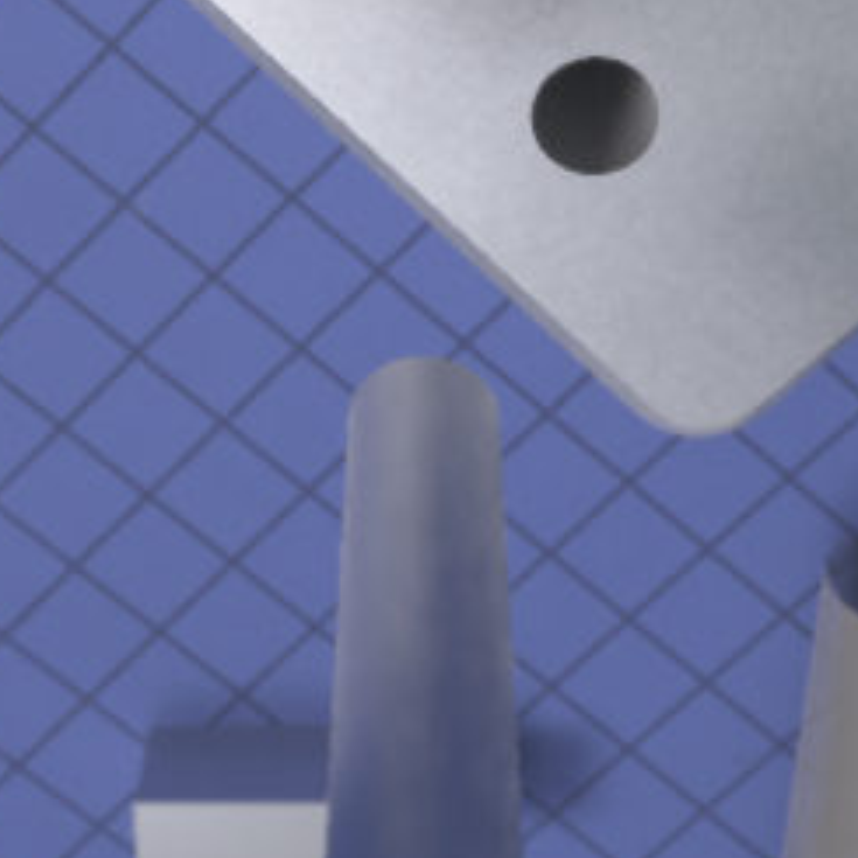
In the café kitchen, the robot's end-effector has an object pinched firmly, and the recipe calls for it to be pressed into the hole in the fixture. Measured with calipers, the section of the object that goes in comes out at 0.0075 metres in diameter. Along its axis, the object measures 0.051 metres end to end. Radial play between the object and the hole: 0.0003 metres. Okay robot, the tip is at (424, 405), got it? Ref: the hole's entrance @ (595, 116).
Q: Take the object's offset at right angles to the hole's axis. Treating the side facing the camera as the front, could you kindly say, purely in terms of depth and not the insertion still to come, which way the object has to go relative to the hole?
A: Toward the front

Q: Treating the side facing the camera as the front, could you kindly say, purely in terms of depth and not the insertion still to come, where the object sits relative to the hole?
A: Behind it

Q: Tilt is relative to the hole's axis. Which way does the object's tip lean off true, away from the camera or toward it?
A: Toward

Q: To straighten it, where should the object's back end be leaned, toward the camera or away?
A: It should be leaned toward the camera.
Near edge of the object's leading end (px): (417, 359)
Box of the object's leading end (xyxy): [366, 359, 481, 450]
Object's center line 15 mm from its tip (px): (424, 643)
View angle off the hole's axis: 24.0 degrees

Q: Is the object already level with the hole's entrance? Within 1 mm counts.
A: No
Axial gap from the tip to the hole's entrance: 26 mm
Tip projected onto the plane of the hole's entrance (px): (423, 182)
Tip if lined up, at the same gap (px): (643, 324)
